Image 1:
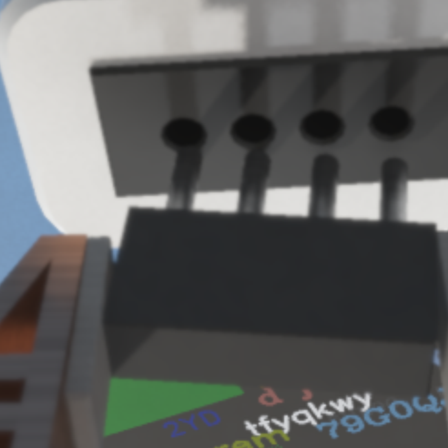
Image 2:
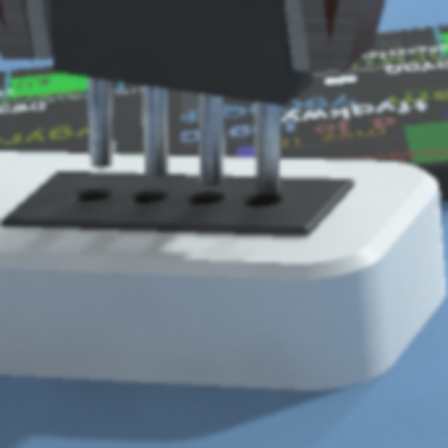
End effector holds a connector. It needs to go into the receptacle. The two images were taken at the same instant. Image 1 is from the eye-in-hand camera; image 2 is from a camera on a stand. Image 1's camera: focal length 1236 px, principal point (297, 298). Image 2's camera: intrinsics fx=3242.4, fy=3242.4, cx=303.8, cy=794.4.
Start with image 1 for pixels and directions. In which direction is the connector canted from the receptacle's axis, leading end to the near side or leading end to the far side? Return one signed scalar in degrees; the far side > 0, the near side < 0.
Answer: -1

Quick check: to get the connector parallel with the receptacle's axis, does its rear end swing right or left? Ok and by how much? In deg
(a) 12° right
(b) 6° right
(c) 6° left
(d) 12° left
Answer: b

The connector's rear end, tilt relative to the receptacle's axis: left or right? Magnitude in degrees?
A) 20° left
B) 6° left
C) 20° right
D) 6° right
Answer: B

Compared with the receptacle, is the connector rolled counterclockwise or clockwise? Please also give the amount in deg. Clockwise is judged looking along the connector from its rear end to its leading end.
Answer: 3° clockwise

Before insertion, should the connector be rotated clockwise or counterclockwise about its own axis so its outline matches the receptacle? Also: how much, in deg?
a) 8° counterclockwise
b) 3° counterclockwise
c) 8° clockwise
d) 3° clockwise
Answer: b

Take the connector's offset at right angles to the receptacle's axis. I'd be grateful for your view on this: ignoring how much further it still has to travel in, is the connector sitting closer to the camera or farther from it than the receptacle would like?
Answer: farther

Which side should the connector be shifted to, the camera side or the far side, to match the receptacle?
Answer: The camera side, 3.7 mm.
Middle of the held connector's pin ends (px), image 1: (291, 161)
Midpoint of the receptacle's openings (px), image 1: (287, 129)
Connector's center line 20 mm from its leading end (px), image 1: (276, 286)
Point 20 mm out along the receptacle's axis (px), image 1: (291, 251)
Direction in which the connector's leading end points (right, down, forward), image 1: [0.07, -0.74, 0.67]
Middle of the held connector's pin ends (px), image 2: (184, 177)
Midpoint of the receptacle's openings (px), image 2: (177, 197)
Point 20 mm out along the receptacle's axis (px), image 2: (159, 48)
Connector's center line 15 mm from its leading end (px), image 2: (182, 66)
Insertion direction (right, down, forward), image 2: [0.09, 0.86, 0.50]
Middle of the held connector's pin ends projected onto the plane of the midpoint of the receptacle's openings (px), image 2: (185, 188)
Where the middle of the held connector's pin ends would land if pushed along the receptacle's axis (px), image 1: (291, 153)
